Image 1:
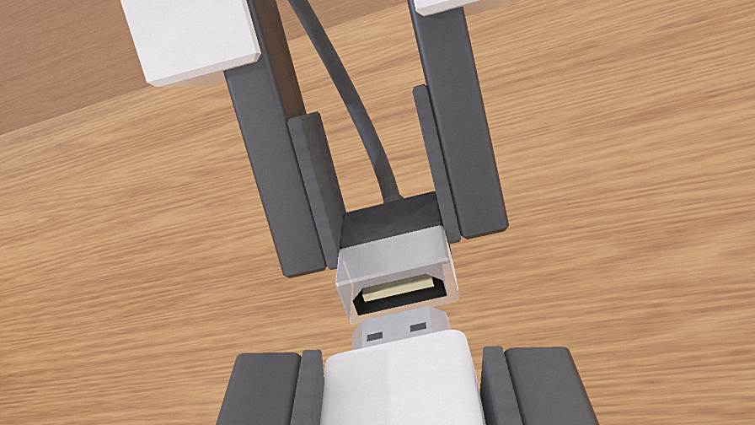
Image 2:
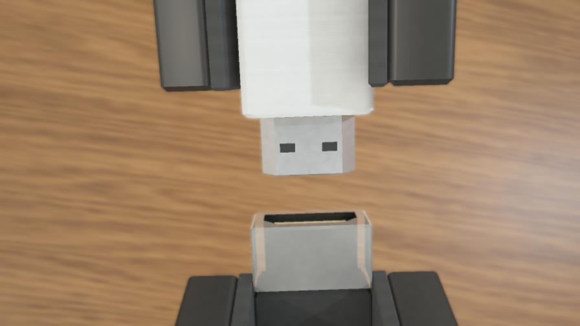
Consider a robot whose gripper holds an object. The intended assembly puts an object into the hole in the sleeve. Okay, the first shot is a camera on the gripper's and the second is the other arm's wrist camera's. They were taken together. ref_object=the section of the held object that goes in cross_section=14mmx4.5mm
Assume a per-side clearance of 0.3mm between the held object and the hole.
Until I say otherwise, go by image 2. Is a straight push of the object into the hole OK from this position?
Yes. It's lined up and straight, so slide it straight in.
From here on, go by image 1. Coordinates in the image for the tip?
[399, 324]
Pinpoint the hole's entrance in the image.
[398, 293]
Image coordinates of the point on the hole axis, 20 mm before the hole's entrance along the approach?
[402, 389]
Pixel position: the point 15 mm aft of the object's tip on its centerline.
[403, 403]
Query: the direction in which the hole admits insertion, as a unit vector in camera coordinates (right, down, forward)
[0.00, -0.49, 0.87]
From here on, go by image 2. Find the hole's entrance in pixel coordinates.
[310, 217]
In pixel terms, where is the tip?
[308, 172]
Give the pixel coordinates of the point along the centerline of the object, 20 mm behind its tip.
[305, 37]
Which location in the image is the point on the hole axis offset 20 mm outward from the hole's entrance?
[306, 88]
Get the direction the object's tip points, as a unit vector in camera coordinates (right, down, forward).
[0.03, 0.98, 0.20]
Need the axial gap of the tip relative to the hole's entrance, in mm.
7.2 mm
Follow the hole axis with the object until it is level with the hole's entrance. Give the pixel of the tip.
[310, 217]
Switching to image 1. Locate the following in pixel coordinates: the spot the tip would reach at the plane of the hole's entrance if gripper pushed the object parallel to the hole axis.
[398, 293]
